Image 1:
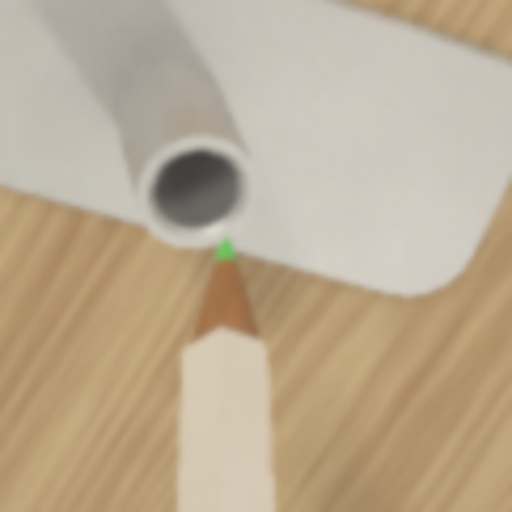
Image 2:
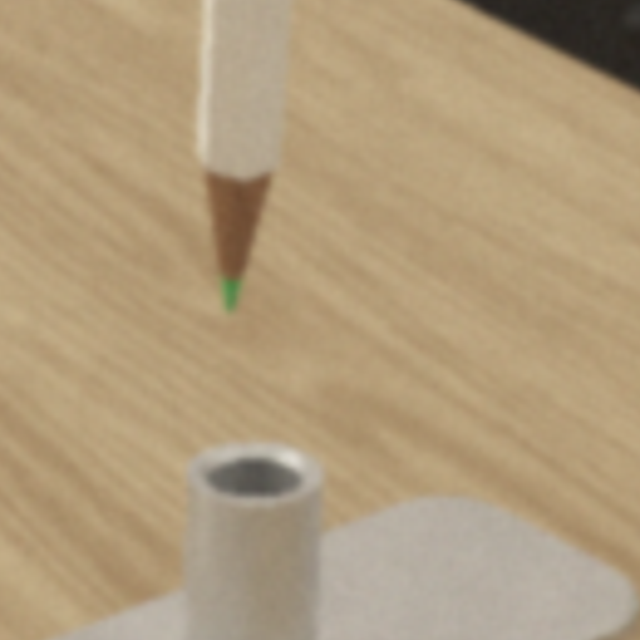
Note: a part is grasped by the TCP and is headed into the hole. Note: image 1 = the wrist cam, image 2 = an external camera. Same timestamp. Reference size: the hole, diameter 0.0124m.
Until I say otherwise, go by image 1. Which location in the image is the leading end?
(226, 240)
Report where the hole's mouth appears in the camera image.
(198, 193)
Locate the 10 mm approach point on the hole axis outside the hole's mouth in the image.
(209, 225)
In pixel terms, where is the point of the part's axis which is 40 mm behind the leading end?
(227, 469)
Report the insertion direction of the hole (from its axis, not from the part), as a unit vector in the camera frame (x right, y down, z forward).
[-0.16, -0.34, 0.93]
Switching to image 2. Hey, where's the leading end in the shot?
(229, 311)
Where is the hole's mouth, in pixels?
(255, 472)
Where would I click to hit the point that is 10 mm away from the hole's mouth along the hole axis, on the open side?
(257, 404)
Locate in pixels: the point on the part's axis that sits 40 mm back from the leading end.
(246, 39)
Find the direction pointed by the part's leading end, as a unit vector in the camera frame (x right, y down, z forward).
[-0.16, 0.78, 0.60]
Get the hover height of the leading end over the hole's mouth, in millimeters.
22 mm
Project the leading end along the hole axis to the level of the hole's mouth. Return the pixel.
(227, 464)
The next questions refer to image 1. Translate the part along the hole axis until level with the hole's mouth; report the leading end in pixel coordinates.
(199, 166)
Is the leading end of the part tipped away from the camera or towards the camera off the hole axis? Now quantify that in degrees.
Towards, 4°
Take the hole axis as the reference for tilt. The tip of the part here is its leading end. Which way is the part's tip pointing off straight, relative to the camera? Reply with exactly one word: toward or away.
toward
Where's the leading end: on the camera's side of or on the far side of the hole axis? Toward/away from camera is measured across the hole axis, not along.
Camera's side
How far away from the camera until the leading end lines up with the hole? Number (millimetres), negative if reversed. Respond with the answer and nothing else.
4
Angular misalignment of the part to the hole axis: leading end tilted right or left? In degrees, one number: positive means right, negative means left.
12
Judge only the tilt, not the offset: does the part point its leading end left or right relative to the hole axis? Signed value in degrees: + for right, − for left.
12
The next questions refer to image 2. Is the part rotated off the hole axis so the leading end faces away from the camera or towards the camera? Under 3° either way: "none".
Away
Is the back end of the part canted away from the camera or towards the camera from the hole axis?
Towards
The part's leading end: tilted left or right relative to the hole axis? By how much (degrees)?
Left, 2°
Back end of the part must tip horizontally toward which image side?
Left
